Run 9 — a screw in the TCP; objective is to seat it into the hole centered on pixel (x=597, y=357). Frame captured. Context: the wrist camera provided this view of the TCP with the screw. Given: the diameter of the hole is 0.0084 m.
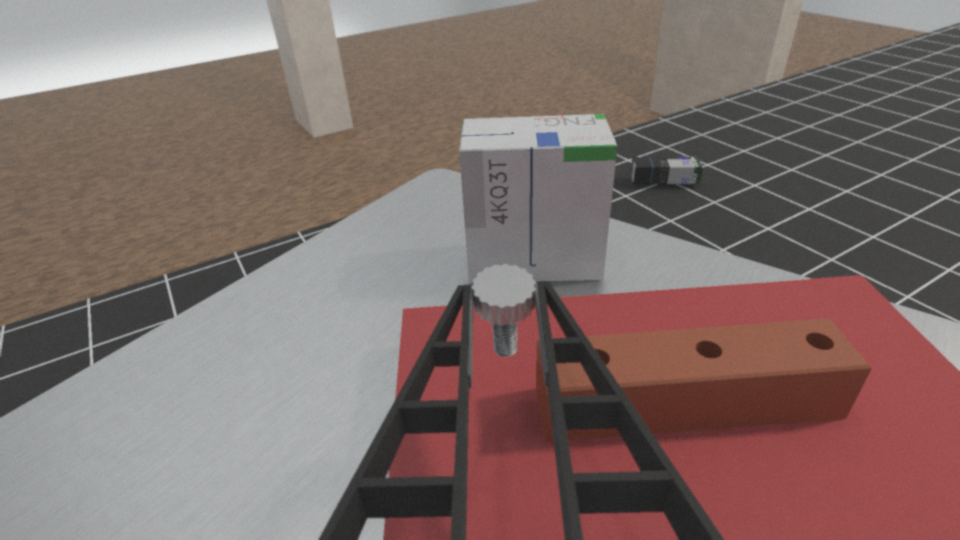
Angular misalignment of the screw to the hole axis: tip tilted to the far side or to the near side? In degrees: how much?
5° to the far side

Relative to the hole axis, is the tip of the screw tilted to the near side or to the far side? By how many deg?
5° to the far side

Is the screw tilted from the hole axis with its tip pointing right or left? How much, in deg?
1° left
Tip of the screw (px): (505, 348)
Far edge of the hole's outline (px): (596, 348)
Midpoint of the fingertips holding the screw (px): (503, 289)
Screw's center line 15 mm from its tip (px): (504, 316)
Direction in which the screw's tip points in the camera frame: [0.05, 0.76, 0.65]
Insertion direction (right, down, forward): [0.05, 0.81, 0.59]
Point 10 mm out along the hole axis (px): (599, 335)
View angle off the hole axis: 46°
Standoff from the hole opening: 0.002 m
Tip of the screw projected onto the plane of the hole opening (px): (505, 353)
